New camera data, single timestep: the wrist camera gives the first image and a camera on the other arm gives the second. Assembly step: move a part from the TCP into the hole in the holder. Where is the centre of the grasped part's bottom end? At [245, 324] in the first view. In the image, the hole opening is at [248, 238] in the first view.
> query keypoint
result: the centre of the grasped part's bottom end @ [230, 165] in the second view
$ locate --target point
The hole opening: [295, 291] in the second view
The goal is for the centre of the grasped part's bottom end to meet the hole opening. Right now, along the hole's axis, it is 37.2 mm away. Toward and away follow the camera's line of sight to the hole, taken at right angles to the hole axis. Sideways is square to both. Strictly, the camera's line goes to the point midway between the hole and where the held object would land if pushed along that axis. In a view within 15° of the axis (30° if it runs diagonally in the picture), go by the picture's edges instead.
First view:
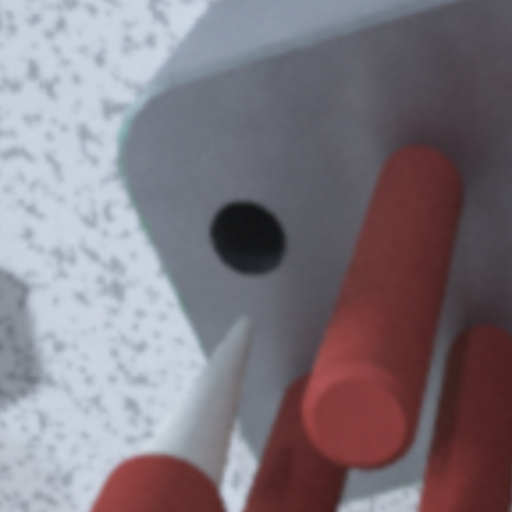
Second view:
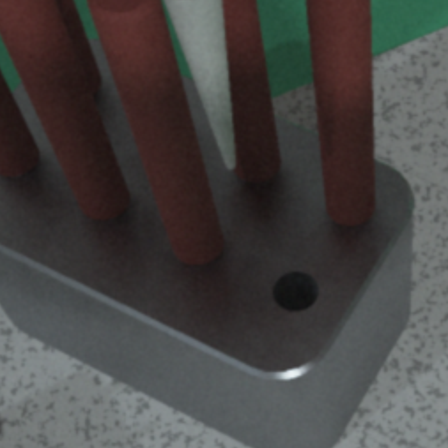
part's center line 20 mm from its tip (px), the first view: [209, 408]
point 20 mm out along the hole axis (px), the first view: [218, 301]
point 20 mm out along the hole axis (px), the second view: [286, 233]
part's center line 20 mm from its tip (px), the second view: [211, 79]
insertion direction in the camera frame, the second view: [-0.03, 0.46, 0.89]
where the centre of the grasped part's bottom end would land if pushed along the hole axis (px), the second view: [257, 284]
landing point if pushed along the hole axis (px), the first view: [298, 204]
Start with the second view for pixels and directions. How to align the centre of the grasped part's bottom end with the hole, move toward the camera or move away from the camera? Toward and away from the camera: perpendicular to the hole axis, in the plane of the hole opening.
toward
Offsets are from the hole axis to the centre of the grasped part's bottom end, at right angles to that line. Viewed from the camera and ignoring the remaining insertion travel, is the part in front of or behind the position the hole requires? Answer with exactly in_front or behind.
behind
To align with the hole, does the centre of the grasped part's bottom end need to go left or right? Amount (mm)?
right, 7 mm
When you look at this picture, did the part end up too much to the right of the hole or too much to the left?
left
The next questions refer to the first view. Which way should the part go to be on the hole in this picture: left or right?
left
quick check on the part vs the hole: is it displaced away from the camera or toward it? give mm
toward the camera, 6 mm
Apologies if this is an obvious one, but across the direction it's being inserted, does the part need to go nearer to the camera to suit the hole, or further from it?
further
